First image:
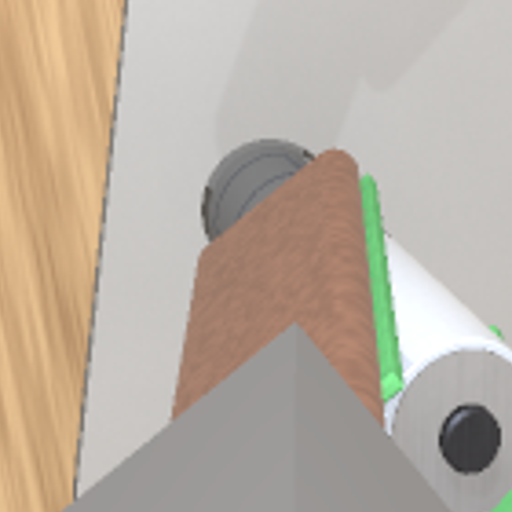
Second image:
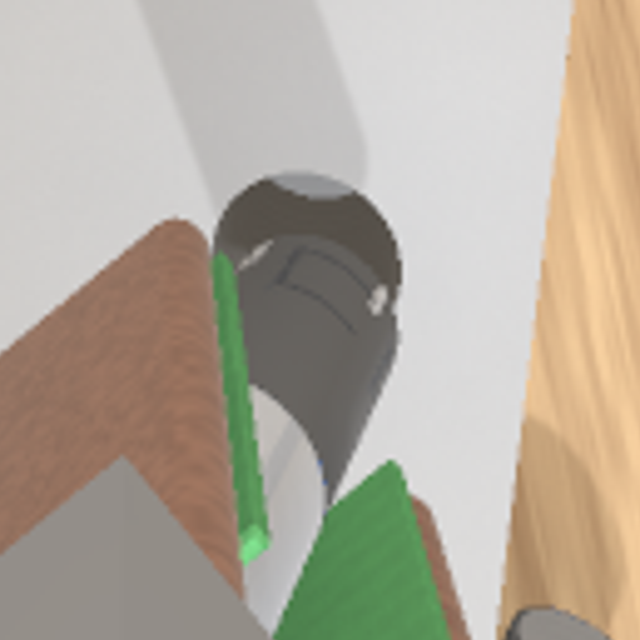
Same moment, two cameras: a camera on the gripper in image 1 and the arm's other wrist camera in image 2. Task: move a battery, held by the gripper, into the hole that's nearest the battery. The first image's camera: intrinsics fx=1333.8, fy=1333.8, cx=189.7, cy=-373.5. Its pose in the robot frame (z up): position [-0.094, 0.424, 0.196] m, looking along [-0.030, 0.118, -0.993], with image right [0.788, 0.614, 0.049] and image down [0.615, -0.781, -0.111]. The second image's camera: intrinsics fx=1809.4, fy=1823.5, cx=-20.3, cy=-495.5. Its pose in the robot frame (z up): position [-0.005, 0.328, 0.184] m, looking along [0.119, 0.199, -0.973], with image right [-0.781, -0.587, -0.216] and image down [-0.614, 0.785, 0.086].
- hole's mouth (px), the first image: (269, 209)
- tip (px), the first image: (266, 208)
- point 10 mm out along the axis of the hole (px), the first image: (279, 238)
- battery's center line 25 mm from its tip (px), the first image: (348, 300)
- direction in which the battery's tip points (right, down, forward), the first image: [-0.26, 0.06, 0.96]
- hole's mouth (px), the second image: (305, 263)
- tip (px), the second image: (314, 317)
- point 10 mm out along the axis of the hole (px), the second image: (300, 324)
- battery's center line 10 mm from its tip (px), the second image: (282, 374)
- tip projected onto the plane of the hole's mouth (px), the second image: (316, 285)
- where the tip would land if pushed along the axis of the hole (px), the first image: (262, 193)
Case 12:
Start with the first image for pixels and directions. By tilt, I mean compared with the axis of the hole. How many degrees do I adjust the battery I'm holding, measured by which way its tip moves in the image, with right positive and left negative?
10.7°
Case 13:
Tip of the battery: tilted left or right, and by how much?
Left by 10.7°
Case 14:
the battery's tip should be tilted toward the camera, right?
no
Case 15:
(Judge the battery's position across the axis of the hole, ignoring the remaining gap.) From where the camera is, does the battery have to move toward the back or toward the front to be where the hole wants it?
back
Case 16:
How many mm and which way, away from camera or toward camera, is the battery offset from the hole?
2.0 mm toward the camera.
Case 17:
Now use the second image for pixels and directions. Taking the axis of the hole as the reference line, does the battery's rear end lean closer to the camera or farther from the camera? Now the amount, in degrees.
1.7° closer
